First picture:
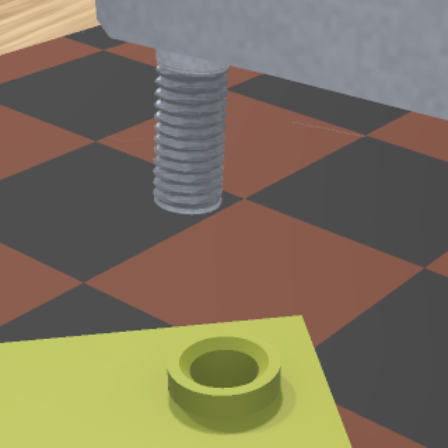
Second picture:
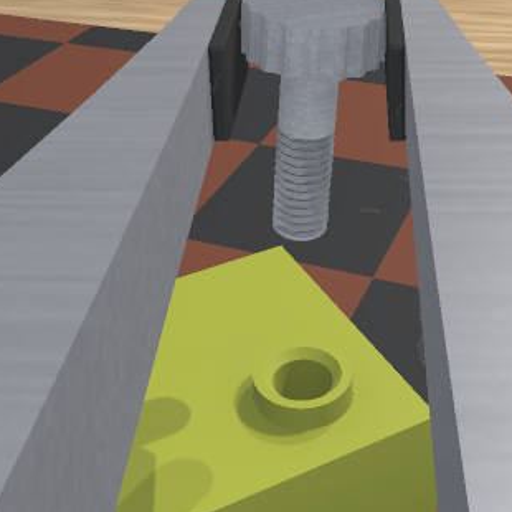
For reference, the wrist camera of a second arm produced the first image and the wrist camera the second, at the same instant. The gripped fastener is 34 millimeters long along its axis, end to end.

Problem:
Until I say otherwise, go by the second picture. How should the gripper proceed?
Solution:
Swing the gripped fastener's top 5° left and 3° farther from the camera, pivoting on its tip. Shift the gripped fastener 4.0 mm closer to the camera. Then push it straight in.
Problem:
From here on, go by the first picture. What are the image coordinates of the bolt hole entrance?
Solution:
x=224, y=361
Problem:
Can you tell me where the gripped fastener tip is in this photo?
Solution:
x=187, y=201
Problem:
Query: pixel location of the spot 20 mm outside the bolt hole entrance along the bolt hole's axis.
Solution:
x=220, y=218
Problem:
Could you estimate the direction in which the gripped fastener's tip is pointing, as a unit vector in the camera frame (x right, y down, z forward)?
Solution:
[-0.11, 0.86, 0.49]
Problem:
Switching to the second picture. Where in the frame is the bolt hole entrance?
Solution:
x=302, y=372
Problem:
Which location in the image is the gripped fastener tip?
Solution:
x=299, y=225
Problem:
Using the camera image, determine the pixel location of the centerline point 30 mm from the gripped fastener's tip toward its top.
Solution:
x=313, y=29
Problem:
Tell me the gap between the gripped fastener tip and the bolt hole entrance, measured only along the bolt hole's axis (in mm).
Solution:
21.3 mm
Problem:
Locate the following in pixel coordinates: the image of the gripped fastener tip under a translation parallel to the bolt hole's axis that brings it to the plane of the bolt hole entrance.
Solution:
x=304, y=353
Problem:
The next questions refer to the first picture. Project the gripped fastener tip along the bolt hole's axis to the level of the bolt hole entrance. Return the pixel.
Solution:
x=194, y=354
